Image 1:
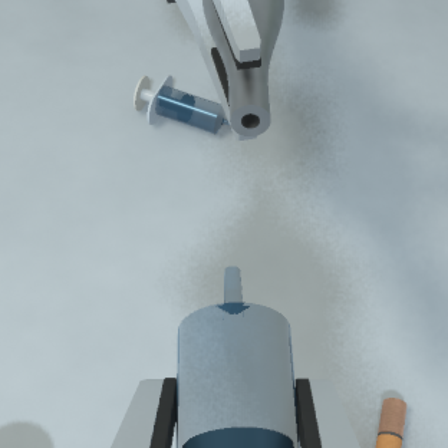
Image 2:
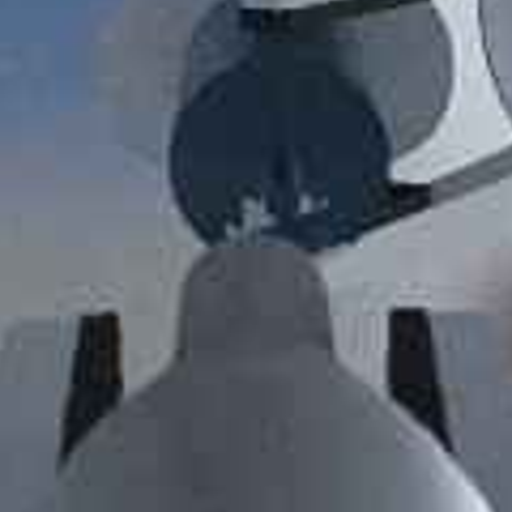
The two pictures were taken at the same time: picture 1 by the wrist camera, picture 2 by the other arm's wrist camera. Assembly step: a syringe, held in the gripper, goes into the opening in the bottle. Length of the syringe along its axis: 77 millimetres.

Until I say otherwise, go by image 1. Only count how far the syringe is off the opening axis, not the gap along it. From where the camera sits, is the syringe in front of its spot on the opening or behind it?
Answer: in front
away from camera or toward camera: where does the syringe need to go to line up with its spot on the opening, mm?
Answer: away from camera, 3 mm
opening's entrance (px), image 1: (250, 121)
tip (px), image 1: (232, 270)
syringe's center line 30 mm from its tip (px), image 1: (236, 405)
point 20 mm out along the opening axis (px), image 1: (254, 182)
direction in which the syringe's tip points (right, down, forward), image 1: [-0.05, -0.85, 0.52]
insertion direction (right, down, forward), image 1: [-0.05, -0.85, 0.52]
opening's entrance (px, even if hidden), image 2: (254, 304)
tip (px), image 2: (282, 204)
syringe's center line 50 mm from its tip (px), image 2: (275, 90)
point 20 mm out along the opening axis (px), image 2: (253, 223)
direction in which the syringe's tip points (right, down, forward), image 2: [0.06, 0.23, -0.97]
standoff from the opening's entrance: 47 mm
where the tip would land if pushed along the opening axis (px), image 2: (294, 384)
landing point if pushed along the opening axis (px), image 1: (227, 112)
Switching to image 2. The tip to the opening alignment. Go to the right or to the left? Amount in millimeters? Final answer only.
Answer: left, 2 mm
